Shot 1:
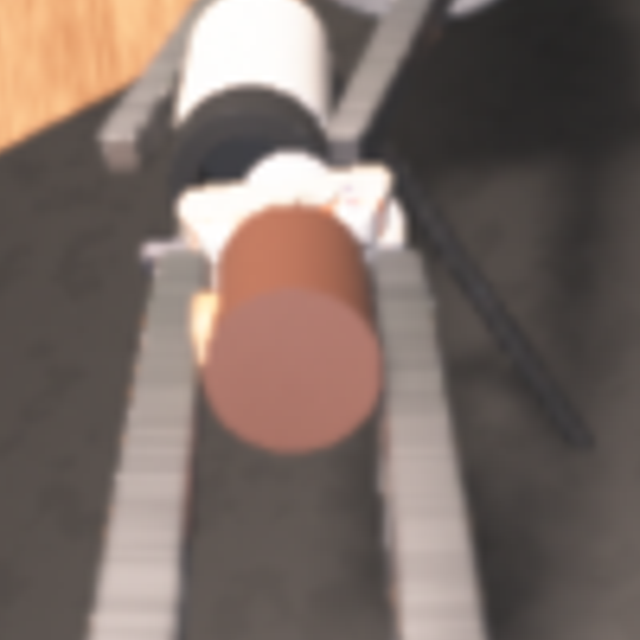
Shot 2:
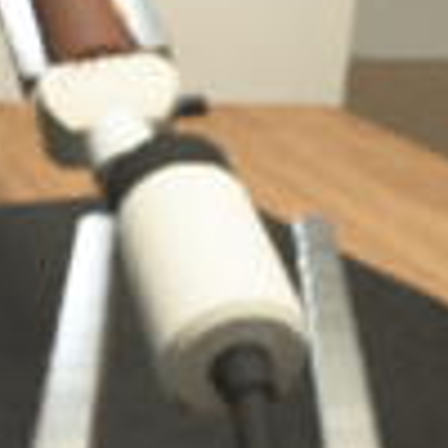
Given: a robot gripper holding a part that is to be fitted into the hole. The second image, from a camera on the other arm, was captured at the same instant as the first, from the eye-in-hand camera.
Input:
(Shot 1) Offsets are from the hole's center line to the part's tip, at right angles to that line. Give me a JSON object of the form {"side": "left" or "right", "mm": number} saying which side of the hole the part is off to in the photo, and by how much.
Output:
{"side": "right", "mm": 5.4}

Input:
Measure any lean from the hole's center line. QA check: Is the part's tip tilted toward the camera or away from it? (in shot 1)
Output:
The tip is tilted 10° away from the camera.

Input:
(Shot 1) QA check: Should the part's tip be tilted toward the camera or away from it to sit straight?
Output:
The tip should be tilted 10° toward the camera.

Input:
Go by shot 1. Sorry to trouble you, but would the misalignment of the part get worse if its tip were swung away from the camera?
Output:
Yes
